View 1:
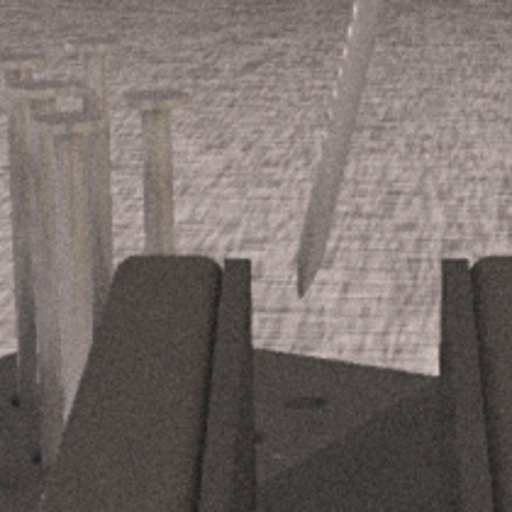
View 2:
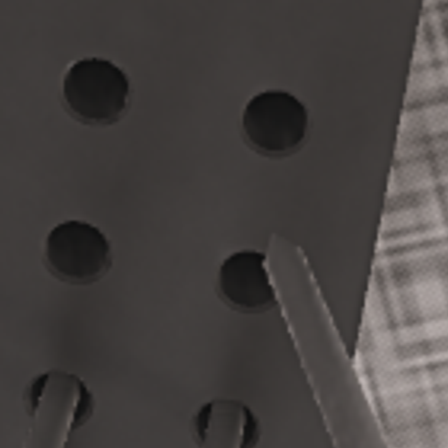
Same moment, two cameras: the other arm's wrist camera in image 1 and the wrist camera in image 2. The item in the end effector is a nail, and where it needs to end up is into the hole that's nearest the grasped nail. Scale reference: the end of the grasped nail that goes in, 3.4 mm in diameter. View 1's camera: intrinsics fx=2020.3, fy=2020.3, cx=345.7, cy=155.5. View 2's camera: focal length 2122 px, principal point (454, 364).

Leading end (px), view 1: (300, 298)
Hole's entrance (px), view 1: (306, 400)
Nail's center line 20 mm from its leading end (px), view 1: (335, 148)
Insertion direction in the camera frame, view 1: [0.01, 0.98, 0.20]
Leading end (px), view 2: (274, 236)
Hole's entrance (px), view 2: (275, 123)
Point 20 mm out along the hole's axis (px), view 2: (256, 218)
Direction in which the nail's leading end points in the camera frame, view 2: [-0.25, -0.47, 0.85]
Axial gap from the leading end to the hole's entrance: 15 mm
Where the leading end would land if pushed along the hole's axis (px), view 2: (286, 165)
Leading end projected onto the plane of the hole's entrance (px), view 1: (301, 410)

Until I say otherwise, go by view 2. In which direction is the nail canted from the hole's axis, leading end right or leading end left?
Left

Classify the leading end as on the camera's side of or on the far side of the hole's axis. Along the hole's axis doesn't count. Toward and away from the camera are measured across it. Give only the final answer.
Far side
